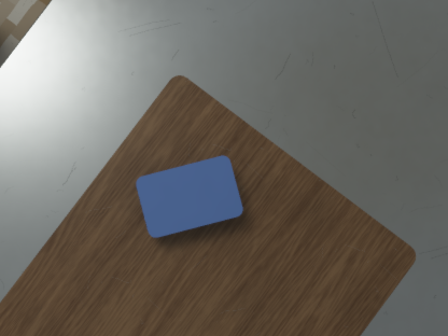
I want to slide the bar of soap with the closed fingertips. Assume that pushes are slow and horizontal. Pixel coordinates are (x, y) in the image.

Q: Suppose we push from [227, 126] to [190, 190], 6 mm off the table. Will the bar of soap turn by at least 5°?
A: Yes.
